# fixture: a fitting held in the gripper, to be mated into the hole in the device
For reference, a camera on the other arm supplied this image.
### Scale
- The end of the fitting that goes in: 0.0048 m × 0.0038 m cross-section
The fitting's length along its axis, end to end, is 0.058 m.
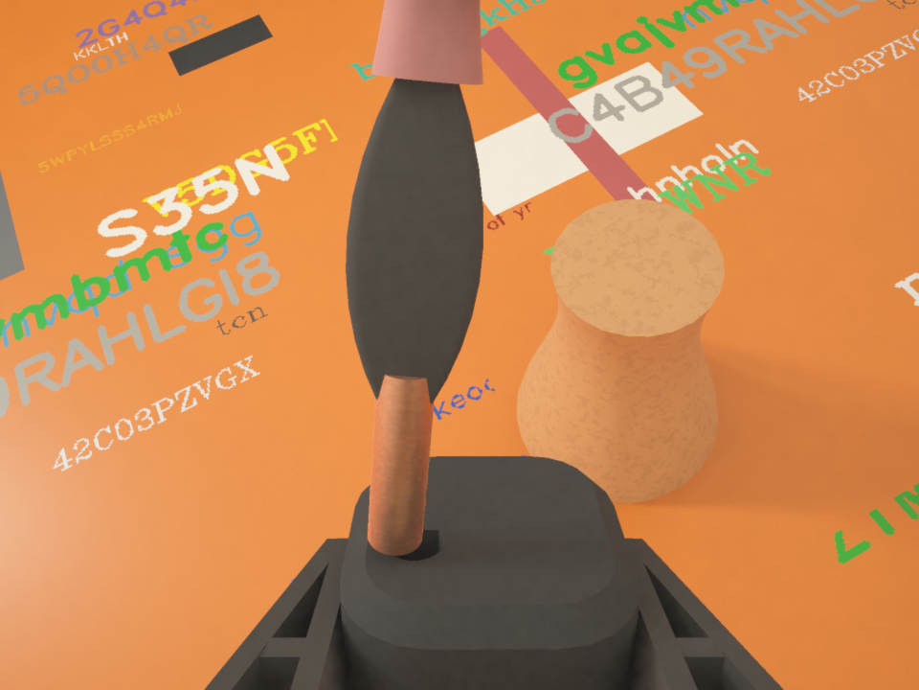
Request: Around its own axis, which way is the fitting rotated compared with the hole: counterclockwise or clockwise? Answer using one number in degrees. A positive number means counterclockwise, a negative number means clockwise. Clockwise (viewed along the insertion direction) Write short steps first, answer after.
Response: Across its tip, its midline runs from [367, 536] to [422, 540]
Matched to the hole, that would run from [367, 536] to [422, 540]
So it's rolled about 0°
So: 0

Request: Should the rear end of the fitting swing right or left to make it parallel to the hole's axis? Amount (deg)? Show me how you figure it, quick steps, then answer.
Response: Tip at [394, 538]
30 mm back along its center line: [418, 203]
If it were straight, that would be at [381, 202]
The difference has a component of 37.5 px right
At about 13.71 px/mm, that's 37.5 / 13.71 = 2.7 mm
Its rear end leans asin(2.7 / 30) = 5° that way, so its tip points left
So: Left, 5°

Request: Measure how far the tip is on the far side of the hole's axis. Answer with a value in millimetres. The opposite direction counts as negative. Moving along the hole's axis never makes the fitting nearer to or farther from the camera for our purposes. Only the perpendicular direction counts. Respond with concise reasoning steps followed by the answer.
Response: Tip at [394, 538], hole at [415, 541]
Gap along the axis ≈ 1.2 mm
Pushed straight in, it lands at [395, 549]
Its miss has a component of 7.1 px towards the camera
Scale that way ≈ 7.07 px/mm
Offset = 7.1 / 7.07 = 1.0 mm
So: -1.0

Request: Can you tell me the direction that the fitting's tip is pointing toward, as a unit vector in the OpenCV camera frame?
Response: [-0.09, 0.92, 0.39]

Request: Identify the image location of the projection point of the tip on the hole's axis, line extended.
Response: [414, 530]
